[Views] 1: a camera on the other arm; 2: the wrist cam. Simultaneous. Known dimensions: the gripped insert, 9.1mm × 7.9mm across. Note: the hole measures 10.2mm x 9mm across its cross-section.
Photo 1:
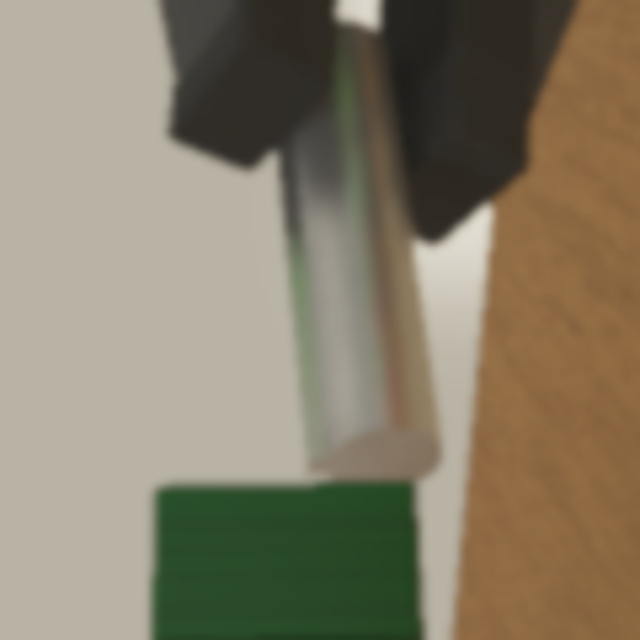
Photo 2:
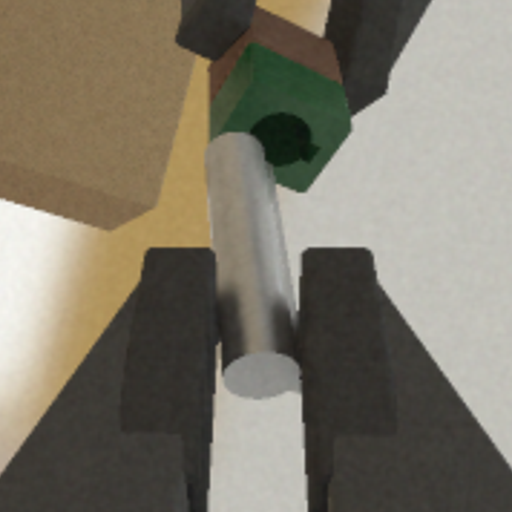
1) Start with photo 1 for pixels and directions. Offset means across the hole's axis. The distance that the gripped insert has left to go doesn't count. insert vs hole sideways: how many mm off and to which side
6.6 mm, right
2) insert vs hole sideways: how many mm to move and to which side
6.6 mm, left
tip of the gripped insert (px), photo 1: (384, 461)
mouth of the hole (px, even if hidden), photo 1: (285, 535)
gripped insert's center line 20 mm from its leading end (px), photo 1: (355, 222)
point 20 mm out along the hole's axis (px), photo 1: (282, 278)
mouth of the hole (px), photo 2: (280, 140)
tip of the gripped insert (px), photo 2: (234, 156)
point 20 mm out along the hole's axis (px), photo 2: (291, 235)
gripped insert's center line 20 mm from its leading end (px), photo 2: (247, 266)
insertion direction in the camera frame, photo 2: [-0.03, -0.67, 0.74]
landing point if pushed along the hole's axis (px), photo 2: (232, 129)
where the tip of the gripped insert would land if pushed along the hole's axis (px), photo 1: (388, 544)
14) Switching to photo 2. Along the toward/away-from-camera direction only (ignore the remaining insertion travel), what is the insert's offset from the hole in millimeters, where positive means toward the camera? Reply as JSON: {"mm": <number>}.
{"mm": 2.4}
